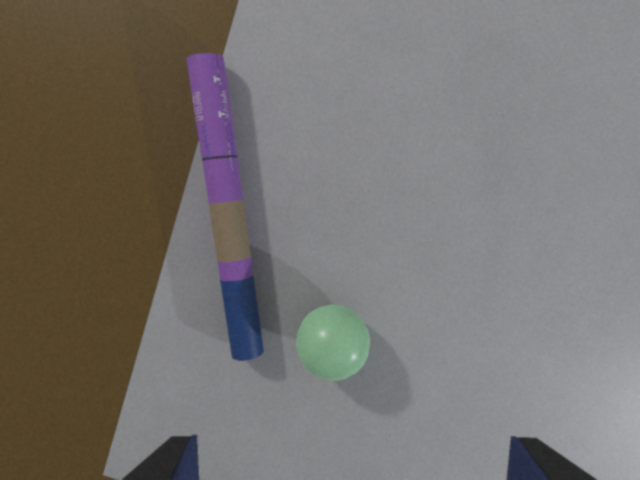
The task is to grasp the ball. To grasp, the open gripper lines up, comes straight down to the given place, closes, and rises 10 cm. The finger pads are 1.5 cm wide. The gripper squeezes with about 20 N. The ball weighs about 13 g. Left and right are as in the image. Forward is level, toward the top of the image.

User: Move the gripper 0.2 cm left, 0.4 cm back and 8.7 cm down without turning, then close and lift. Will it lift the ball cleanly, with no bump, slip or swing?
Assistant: Yes.
